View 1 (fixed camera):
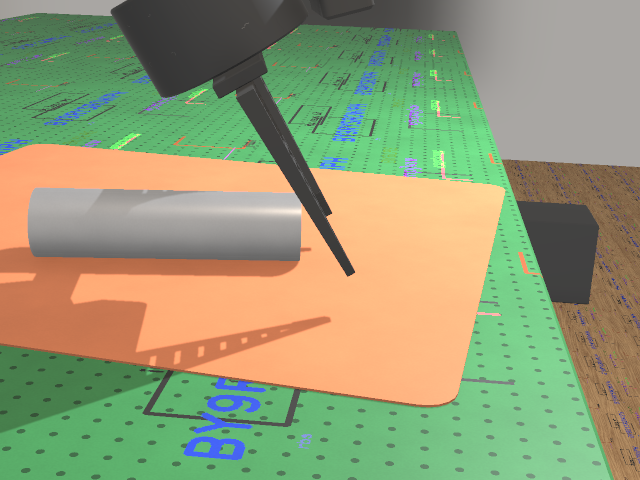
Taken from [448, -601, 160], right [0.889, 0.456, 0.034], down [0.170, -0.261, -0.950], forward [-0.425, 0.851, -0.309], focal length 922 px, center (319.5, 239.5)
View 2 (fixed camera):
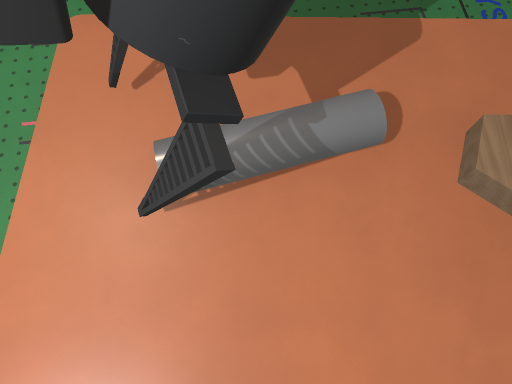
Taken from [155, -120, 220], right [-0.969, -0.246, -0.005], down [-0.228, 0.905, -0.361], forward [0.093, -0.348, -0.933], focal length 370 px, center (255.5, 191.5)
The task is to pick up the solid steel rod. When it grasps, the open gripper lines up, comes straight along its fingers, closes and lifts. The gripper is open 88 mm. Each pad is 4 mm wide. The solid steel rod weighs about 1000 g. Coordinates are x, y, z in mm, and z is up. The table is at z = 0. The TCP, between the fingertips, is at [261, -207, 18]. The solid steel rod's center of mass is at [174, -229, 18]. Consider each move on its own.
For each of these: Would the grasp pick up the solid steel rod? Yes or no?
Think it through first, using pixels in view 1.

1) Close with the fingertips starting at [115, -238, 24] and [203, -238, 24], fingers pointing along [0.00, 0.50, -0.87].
Open fingertips: [68, 198] and [205, 225]
Their height above the table: 24 mm
Way in: clear.
The fingers overlap it by 14 mm from their tips.
They meet a corner or a slope.
That's too steep for friction to hold.
Answer: No

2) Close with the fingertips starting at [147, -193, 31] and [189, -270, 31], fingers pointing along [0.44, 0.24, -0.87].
Open fingertips: [167, 178] and [142, 224]
Their height above the table: 31 mm
Way in: clear.
The fingers overlap it by 7 mm from their tips.
They meet a corner or a slope.
That's too steep for friction to hold.
Answer: No
